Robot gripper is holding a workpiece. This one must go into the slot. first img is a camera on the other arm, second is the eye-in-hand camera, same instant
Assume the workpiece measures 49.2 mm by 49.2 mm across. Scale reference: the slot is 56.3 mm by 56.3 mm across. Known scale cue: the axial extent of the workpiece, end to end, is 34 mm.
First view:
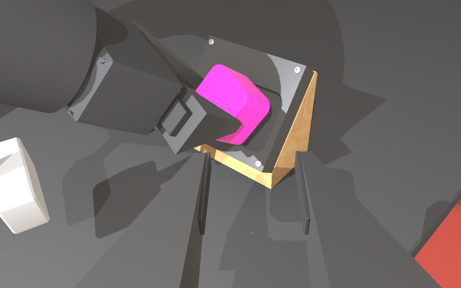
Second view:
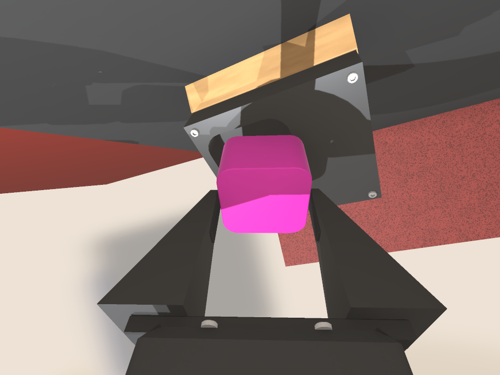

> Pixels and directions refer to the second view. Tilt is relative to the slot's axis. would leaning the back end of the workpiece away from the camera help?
yes

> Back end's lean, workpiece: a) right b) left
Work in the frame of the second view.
a

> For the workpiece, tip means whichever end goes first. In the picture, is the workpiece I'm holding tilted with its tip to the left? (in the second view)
Yes

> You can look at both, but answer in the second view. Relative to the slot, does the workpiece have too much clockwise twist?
Yes.

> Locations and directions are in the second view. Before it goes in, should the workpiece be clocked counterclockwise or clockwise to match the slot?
counterclockwise

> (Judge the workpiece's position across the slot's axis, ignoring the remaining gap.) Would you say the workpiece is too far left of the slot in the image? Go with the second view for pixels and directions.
No

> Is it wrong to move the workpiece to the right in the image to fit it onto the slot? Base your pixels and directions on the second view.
Yes

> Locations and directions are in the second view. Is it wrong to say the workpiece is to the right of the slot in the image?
No
